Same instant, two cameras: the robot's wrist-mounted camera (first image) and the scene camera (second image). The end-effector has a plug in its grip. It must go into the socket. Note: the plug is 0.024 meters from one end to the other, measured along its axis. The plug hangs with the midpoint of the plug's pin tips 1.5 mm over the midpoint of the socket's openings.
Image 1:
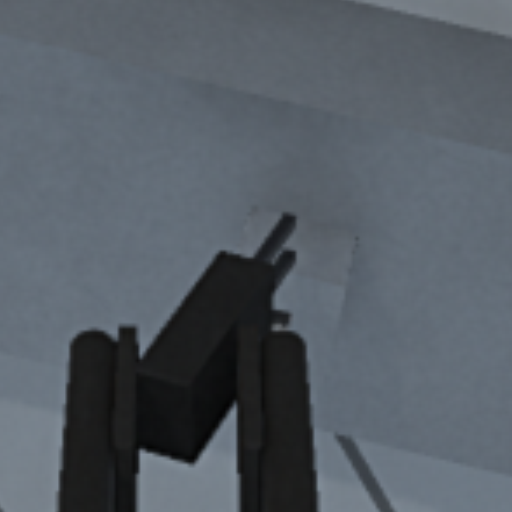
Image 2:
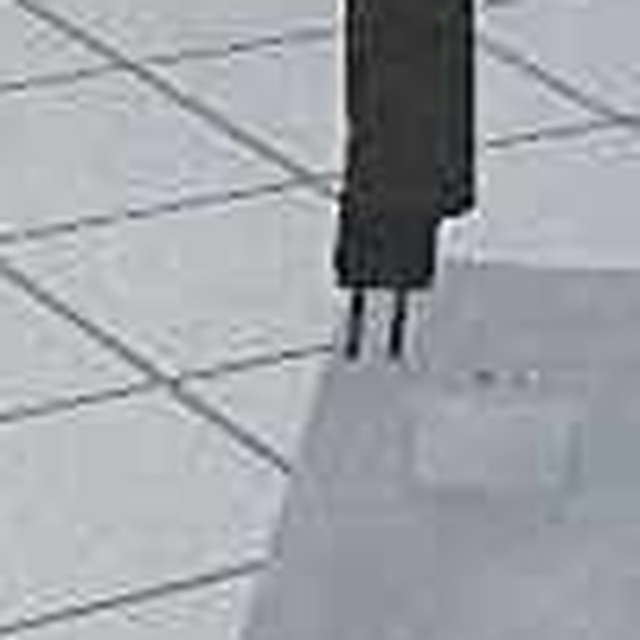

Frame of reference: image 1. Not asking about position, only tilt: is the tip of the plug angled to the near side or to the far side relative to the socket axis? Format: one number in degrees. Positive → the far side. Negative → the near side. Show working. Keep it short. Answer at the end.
Tip at (290, 237)
20 mm back along its center line: (185, 385)
If it were straight, that would be at (250, 385)
The difference has a component of 22.8 px to the far side
At about 10.8 px/mm, that's 22.8 / 10.8 = 2.1 mm
Its rear end leans asin(2.1 / 20) = 6° that way, so its tip points to the near side
So: -6
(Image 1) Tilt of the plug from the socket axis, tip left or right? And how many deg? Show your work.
Tip at (290, 237)
20 mm back along its center line: (185, 385)
If it were straight, that would be at (250, 385)
The difference has a component of 63.0 px left
At about 13.69 px/mm, that's 63.0 / 13.69 = 4.6 mm
Its rear end leans asin(4.6 / 20) = 13° that way, so its tip points right
So: 13 degrees right
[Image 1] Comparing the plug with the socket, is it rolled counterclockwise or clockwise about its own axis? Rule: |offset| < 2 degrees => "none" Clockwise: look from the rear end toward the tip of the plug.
counterclockwise
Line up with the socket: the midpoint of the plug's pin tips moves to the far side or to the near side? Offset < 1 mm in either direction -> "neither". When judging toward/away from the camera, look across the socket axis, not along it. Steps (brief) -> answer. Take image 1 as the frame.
Image 1: tip at (290, 237), socket at (275, 336)
Image 2: tip at (372, 355), socket at (502, 375)
Let g be the gap along the axis, d the offset away from image 1's camera, and s the offset to the right in image 1
s ≈ -0.9 mm
In image 1 it looks -8.0 mm out along the axis: 0.59 g + 0.81 d = -8.0
In image 2 it looks 1.4 mm out along the axis: 0.92 g - 0.04 d + 0.4 s = 1.4
Solving: g = 1.4 mm, d = -10.9 mm
So: far side
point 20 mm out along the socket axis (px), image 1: (236, 486)
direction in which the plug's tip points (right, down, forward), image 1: [0.42, -0.59, 0.69]
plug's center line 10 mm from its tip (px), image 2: (384, 261)
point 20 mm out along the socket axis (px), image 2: (510, 157)
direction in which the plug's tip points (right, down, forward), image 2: [-0.19, 0.81, 0.56]
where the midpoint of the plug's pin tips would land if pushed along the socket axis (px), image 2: (372, 371)
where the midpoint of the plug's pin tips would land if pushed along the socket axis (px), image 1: (293, 227)
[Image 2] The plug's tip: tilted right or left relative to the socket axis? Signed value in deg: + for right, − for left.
-5
